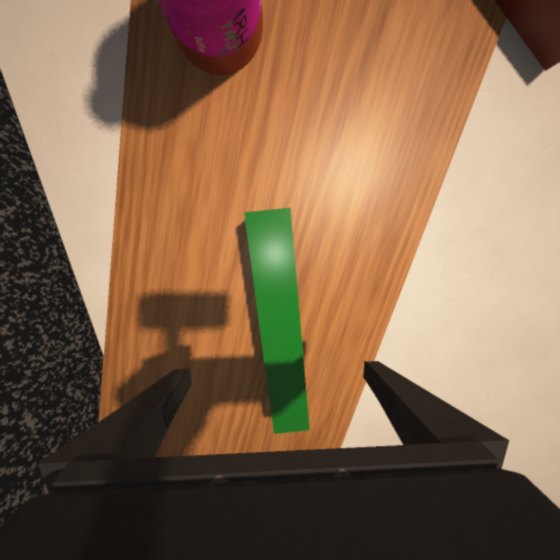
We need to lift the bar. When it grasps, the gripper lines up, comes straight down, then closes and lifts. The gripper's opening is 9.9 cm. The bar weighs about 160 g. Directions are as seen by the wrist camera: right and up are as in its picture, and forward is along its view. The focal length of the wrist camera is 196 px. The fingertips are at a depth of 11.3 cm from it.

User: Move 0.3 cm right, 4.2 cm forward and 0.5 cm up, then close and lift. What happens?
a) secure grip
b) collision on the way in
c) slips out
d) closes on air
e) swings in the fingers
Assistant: d

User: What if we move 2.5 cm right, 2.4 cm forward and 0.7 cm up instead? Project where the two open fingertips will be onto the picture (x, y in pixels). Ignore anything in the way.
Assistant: (243, 348) and (385, 343)

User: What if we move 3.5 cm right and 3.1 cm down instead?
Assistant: (252, 430) and (424, 422)

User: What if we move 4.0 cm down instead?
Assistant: (190, 447) and (363, 438)

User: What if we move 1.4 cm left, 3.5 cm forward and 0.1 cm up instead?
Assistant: (193, 351) and (325, 346)
